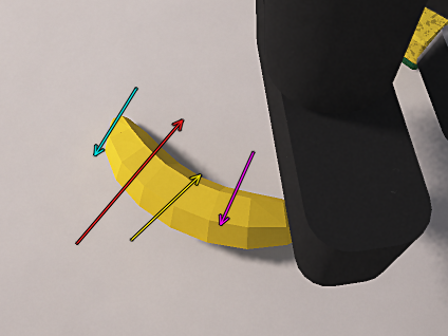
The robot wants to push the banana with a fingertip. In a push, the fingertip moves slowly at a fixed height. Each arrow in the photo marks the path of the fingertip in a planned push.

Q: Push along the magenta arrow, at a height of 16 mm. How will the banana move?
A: It slides, and turns clockwise by about 25° (seen from above).
